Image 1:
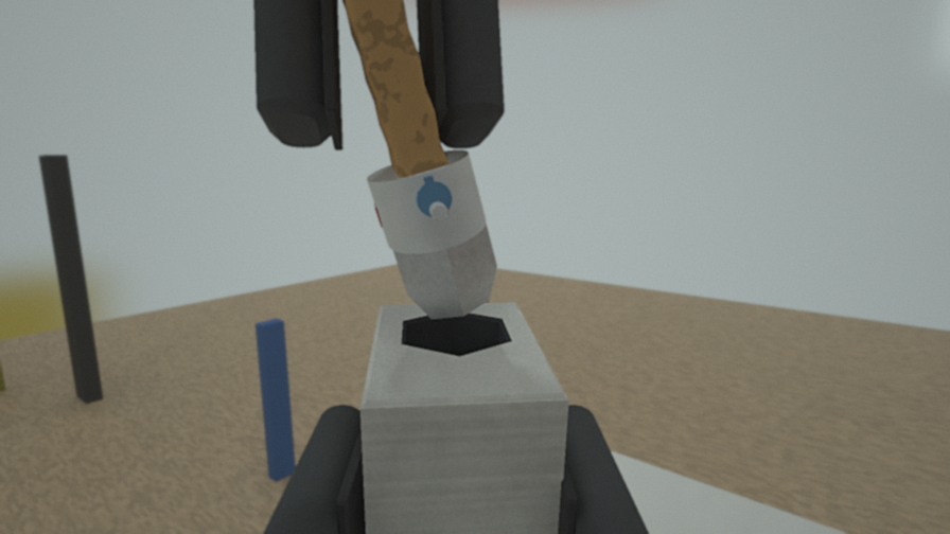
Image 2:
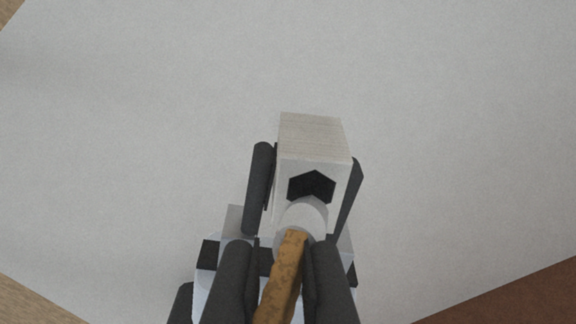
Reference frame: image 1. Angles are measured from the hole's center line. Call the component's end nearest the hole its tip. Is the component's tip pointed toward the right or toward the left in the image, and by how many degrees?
Toward the right, 15.6°
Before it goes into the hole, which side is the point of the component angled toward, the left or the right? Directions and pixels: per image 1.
It's angled toward the right.
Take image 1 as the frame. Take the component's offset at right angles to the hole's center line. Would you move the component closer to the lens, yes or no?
No
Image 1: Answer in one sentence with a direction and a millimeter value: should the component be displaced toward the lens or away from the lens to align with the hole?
It should be displaced 3.3 mm away from the lens.
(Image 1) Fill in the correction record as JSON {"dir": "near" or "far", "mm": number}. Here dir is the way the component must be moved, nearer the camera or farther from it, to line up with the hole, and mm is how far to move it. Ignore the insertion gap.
{"dir": "far", "mm": 3.3}
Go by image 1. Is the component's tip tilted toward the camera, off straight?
No.
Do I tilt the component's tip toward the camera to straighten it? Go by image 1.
Yes.
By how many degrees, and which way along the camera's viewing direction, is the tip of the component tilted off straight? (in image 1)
2.7° away from the camera
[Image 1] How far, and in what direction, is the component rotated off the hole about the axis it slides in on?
5.4 degrees counterclockwise
